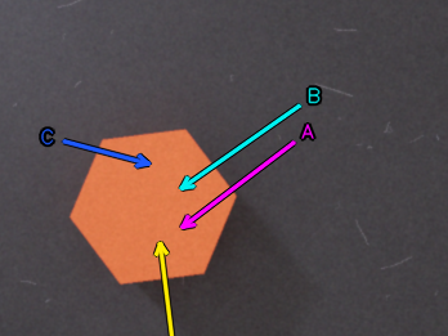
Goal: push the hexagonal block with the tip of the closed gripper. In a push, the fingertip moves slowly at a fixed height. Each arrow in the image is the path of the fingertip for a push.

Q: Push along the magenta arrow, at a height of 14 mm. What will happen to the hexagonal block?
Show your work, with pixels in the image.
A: The push goes from (293, 142) to (182, 226).
In the image, it goes mostly left.
The center of mass is at (155, 207).
The push's line passes below the center of mass.
Pushing left, below the center of mass, turns it clockwise.
Answer: It slides, and turns clockwise by about 25° (seen from above).
